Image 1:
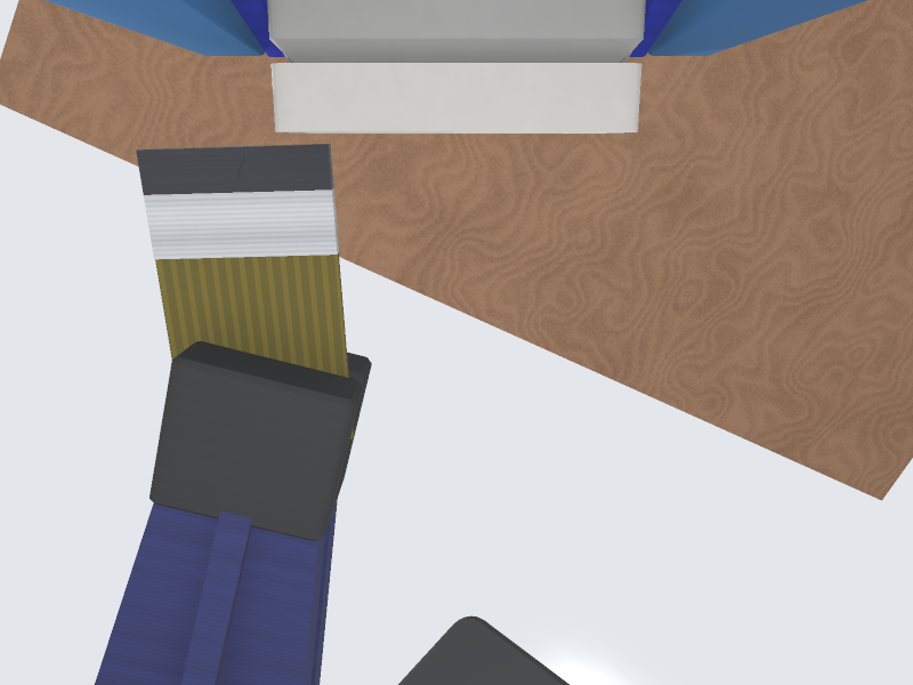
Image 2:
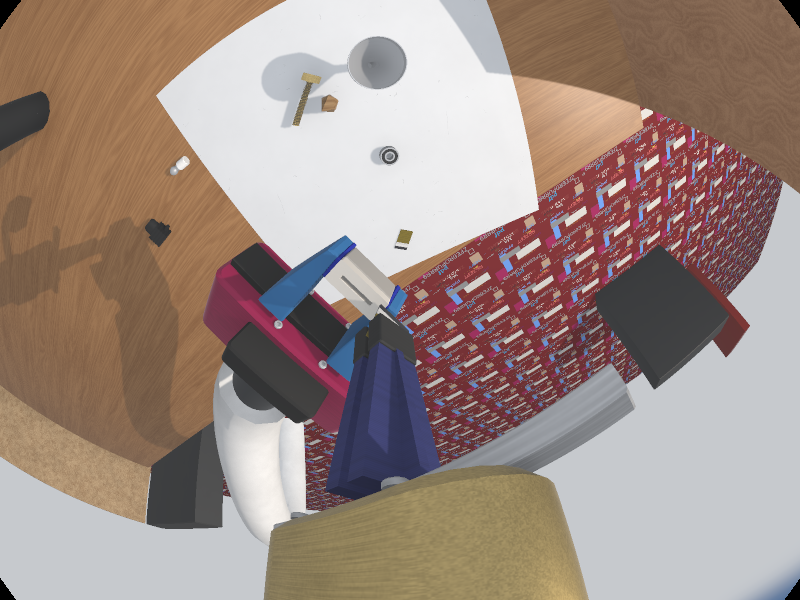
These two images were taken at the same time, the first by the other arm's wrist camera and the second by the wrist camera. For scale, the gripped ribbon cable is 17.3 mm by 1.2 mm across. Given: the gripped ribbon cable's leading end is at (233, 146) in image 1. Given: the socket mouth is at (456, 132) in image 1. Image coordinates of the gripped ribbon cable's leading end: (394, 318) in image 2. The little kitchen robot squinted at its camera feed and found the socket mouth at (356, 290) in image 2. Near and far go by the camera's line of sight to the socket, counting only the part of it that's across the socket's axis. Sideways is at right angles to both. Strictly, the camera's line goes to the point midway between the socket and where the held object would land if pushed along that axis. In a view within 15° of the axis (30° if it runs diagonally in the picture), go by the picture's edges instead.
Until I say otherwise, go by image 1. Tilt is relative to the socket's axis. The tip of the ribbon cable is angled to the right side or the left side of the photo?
It is angled to the left side.
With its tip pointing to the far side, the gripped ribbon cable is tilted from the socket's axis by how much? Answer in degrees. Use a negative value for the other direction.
-3
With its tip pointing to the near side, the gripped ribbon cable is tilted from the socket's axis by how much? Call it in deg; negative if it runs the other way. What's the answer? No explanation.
3
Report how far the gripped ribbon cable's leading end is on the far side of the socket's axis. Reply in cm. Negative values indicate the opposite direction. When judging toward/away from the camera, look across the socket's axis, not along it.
0.65
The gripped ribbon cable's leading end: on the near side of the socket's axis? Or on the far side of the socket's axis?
Far side
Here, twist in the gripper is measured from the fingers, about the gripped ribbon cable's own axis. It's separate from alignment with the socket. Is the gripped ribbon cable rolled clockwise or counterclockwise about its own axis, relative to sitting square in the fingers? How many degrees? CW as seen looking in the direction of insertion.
0 degrees
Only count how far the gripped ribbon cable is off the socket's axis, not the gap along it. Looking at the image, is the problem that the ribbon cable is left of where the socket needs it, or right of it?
It's left of it.
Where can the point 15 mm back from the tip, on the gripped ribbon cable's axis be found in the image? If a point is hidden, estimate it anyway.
(253, 306)
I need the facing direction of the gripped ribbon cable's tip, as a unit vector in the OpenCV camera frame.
[-0.03, -0.94, -0.33]
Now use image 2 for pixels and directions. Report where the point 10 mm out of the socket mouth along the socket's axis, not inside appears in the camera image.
(349, 300)
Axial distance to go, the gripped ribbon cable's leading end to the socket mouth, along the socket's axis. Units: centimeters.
0.12 cm
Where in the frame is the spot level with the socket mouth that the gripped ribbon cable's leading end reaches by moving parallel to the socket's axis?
(394, 317)
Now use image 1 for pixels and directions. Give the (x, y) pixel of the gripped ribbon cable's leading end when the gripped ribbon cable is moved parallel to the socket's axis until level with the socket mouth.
(232, 133)
